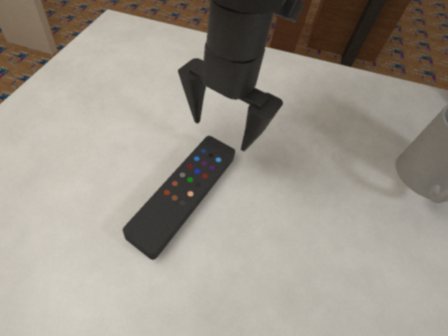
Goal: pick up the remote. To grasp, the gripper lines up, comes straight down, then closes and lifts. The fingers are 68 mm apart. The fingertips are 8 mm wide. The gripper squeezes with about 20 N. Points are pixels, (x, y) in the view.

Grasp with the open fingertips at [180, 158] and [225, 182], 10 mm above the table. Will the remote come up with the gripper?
Yes
